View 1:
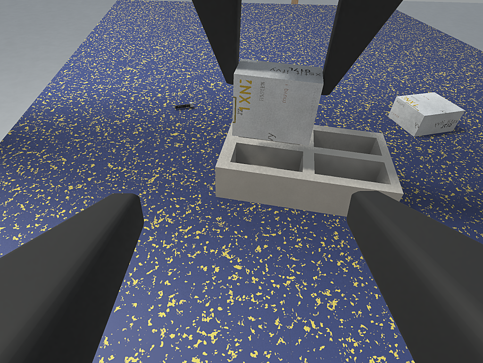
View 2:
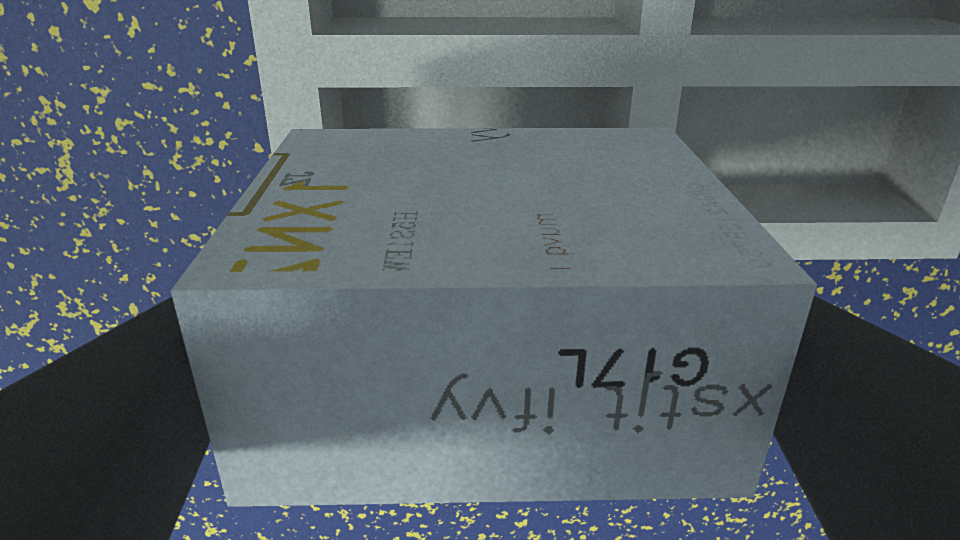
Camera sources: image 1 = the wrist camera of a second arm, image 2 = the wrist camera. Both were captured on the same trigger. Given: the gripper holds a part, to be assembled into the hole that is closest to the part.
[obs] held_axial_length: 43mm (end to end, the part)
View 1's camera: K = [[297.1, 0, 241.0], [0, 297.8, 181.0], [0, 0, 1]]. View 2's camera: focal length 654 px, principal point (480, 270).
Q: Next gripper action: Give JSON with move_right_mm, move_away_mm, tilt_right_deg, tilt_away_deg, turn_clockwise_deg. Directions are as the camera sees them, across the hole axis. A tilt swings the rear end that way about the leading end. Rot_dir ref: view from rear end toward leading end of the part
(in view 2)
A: {"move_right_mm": -0.3, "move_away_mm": 0.2, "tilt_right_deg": 0, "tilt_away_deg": 0, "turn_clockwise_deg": 0}
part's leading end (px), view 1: (271, 130)
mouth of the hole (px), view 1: (267, 156)
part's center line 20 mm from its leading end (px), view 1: (275, 105)
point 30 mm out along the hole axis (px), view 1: (272, 122)
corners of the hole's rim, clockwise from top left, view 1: (236, 142), (303, 151), (302, 172), (230, 162)
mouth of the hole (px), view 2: (476, 159)
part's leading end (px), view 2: (481, 210)
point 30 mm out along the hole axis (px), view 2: (481, 232)
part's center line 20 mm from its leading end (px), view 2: (486, 277)
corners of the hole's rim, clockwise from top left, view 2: (317, 87), (633, 86), (617, 224), (333, 226)
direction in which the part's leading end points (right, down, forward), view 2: [-0.03, -0.49, 0.87]
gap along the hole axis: 22.9 mm
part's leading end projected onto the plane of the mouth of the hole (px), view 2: (478, 158)
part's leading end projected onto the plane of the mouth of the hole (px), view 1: (268, 156)
